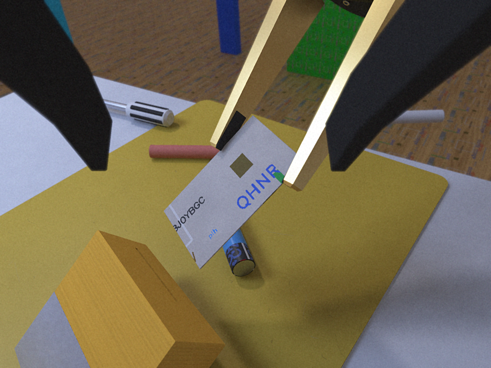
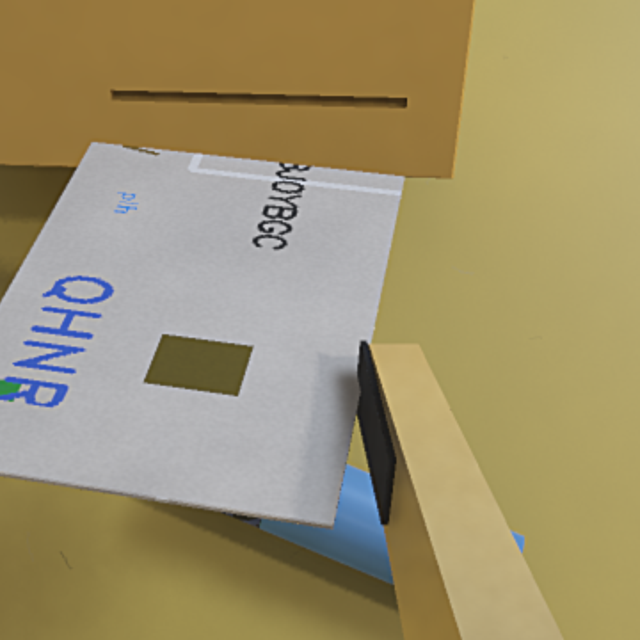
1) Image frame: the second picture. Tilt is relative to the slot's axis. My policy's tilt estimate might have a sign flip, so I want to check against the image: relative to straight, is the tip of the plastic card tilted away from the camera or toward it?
The tip is tilted toward the camera.
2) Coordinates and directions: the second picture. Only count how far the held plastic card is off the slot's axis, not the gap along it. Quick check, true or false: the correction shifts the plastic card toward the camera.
False
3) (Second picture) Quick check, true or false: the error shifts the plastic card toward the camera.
True
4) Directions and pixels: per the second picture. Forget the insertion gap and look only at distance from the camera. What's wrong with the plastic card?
Too close to the camera.
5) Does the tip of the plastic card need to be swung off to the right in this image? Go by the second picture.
No.
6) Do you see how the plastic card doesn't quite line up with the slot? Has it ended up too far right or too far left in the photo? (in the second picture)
It's ended up too far left.
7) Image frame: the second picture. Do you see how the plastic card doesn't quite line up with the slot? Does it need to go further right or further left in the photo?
It needs to go further right.
